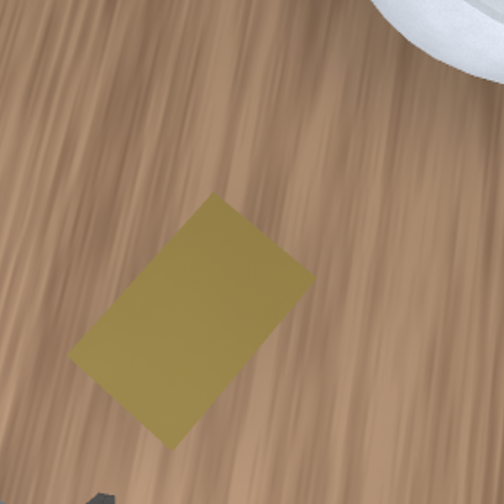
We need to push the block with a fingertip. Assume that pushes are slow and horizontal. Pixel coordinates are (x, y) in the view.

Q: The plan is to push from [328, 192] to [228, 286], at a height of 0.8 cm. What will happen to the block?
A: It slides along with almost no turn.
